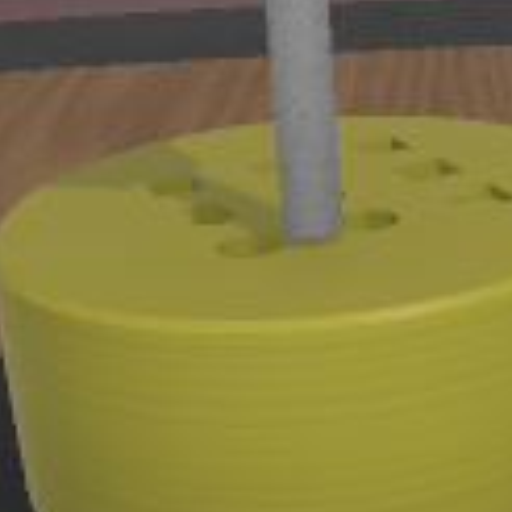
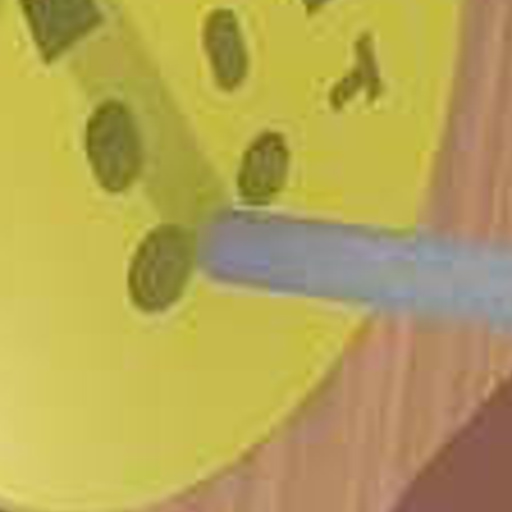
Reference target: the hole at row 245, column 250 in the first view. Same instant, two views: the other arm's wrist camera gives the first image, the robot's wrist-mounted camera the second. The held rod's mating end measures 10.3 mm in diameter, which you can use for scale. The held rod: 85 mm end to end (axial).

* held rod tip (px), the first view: (313,231)
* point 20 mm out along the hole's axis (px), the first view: (240,131)
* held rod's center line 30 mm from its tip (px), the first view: (300,54)
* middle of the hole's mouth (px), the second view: (161,268)
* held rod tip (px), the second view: (226,245)
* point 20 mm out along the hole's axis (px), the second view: (277,309)
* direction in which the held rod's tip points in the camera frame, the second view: [-0.84, -0.05, 0.55]
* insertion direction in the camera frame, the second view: [-0.84, -0.19, 0.51]
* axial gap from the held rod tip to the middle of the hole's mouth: 1.5 mm
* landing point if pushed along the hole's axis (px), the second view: (218,242)
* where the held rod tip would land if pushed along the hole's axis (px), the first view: (314,239)
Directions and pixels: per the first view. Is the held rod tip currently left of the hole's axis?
no
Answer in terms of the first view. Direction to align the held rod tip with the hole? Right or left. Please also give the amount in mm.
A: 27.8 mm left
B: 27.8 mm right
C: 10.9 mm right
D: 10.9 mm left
D
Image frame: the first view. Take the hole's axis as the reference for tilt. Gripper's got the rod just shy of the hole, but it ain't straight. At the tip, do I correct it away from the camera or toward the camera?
Away
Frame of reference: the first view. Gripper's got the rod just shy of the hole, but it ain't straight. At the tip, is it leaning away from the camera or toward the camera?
Toward
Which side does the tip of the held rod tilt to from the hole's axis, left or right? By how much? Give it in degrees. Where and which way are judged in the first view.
0 deg
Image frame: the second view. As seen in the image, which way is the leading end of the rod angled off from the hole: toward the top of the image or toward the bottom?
bottom
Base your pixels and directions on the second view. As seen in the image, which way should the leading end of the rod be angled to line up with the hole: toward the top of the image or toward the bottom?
top
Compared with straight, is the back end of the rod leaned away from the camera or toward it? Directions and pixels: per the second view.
Toward the camera
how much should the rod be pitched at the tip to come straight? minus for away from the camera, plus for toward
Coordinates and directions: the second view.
+4°
